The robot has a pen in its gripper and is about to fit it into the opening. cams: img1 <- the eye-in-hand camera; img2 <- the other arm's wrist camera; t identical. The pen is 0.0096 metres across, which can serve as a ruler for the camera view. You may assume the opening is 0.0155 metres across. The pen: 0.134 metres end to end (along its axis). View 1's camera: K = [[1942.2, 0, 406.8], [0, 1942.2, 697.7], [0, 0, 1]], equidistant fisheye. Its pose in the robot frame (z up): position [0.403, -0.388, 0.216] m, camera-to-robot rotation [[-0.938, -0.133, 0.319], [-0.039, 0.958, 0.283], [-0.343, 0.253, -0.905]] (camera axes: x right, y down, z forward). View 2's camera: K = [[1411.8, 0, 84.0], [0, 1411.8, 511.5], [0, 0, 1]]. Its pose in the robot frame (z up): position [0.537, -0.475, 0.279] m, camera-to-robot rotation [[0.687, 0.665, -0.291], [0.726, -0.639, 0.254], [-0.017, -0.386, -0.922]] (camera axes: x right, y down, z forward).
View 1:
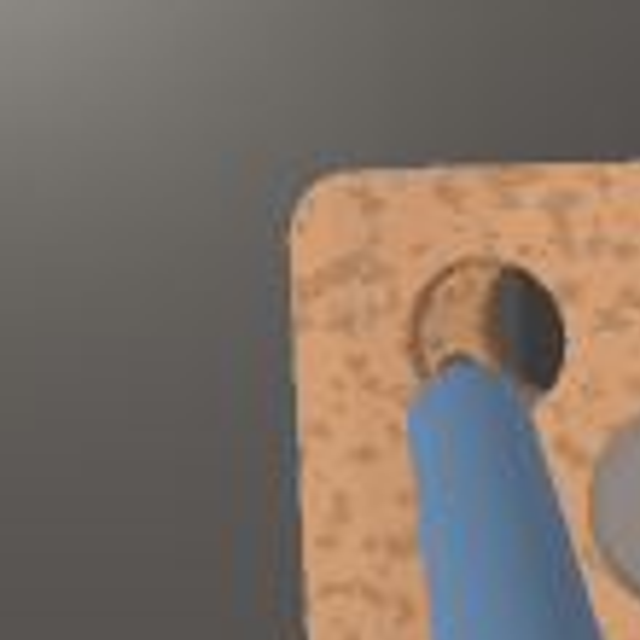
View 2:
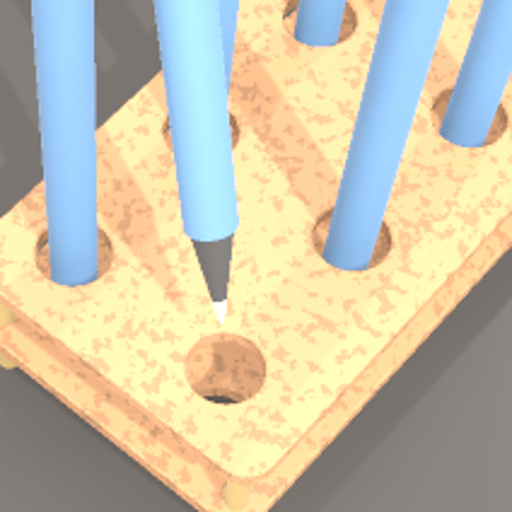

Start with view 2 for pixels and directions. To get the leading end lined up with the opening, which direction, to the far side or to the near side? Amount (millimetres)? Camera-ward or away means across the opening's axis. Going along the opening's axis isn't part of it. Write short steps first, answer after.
View 2: leading end at (221, 320), opening at (225, 366)
View 1: leading end at (453, 350), opening at (485, 340)
Let g be the gap along the axis, d the offset away from view 2's camera, and s the offset to the right in view 2
s ≈ -1.9 mm
In view 2 it looks 8.1 mm out along the axis: 0.48 g + 0.88 d + 0.01 s = 8.1
In view 1 it looks 0.1 mm across the axis (down is positive): 0.95 d + 0.32 s = 0.1
Solving: g = 15.5 mm, d = 0.7 mm
=> 0.7 mm to the near side
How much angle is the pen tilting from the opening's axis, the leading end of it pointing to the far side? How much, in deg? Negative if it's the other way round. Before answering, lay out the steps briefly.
Leading end at (221, 320)
50 mm back along its center line: (192, 63)
If it were straight, that would be at (246, 147)
The difference has a component of 95.9 px to the far side
At about 5.34 px/mm, that's 95.9 / 5.34 = 18.0 mm
Its back end leans asin(18.0 / 50) = 21° that way, so its leading end points to the near side
=> -21
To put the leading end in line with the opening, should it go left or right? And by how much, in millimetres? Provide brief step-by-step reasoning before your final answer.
Leading end at (221, 320), opening at (225, 366)
Gap along the axis ≈ 15.3 mm
Pushed straight in, it lands at (215, 361)
Its miss has a component of 10.2 px left
Scale that way ≈ 5.27 px/mm
Offset = 10.2 / 5.27 = 1.9 mm
=> 1.9 mm right
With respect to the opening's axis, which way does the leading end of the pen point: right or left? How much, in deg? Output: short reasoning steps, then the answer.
Leading end at (221, 320)
50 mm back along its center line: (192, 63)
If it were straight, that would be at (246, 147)
The difference has a component of 67.0 px left
At about 6.58 px/mm, that's 67.0 / 6.58 = 10.2 mm
Its back end leans asin(10.2 / 50) = 12° that way, so its leading end points right
=> 12 degrees right
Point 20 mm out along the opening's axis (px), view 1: (412, 360)
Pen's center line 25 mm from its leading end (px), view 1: (472, 442)
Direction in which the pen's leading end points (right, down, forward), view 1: [-0.04, -0.44, 0.90]
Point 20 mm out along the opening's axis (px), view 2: (233, 312)
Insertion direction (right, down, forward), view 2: [0.02, 0.39, 0.92]
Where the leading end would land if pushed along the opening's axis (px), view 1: (506, 336)
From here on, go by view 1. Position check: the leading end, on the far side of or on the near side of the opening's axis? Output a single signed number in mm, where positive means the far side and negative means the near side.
-2.1
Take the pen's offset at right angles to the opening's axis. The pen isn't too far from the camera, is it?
No, it isn't.
